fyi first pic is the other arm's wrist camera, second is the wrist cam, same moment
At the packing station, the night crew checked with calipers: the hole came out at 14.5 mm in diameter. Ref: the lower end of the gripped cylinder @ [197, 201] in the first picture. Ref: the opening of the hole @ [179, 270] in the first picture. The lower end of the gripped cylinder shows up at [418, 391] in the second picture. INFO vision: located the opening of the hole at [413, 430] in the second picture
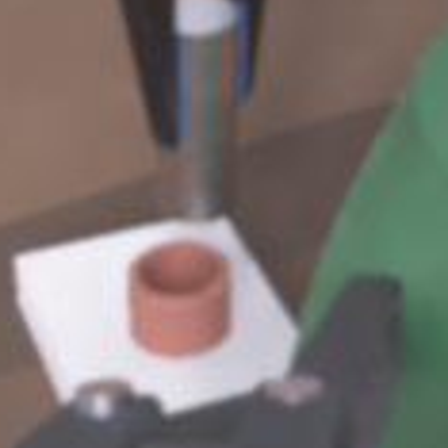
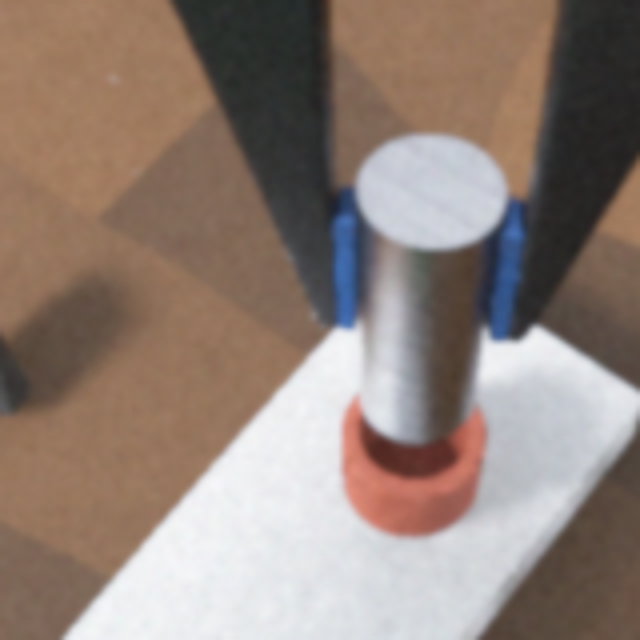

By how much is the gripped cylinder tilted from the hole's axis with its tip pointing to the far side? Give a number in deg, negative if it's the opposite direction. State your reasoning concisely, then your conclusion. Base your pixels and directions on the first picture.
If it were straight, the gripped cylinder would be seen about 54° from end-on
It's seen about 54° from end-on
Its top leans 54 - 54 = 0°
Answer: 0

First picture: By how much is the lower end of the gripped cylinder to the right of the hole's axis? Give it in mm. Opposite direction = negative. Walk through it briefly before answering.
Tip at [197, 201], hole at [179, 270]
Gap along the axis ≈ 17.4 mm
Pushed straight in, it lands at [198, 278]
Its miss has a component of 18.9 px right
Scale that way ≈ 5.58 px/mm
Offset = 18.9 / 5.58 = 3.4 mm
Answer: 3.4

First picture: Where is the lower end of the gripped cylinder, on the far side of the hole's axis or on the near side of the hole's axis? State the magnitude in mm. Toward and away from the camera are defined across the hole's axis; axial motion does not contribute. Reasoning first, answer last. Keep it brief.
The first picture: tip at [197, 201], hole at [179, 270]
The second picture: tip at [418, 391], hole at [413, 430]
Let g be the gap along the axis, d the offset away from the first picture's camera, and s the offset to the right in the first picture
s ≈ 3.4 mm
In the first picture it looks 12.0 mm out along the axis: 0.78 g + 0.62 d = 12.0
In the second picture it looks 0.2 mm across the axis (right is positive): 0.77 d + 0.63 s = 0.2
Solving: g = 17.4 mm, d = -2.5 mm
Answer: 2.5 mm to the near side
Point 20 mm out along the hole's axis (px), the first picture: [177, 181]
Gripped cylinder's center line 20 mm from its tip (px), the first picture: [195, 106]
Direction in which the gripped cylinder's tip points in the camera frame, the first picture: [-0.11, 0.83, 0.54]
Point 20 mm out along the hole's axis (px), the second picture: [419, 349]
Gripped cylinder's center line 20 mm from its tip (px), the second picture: [424, 296]
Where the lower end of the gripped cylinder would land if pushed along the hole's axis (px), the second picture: [412, 459]
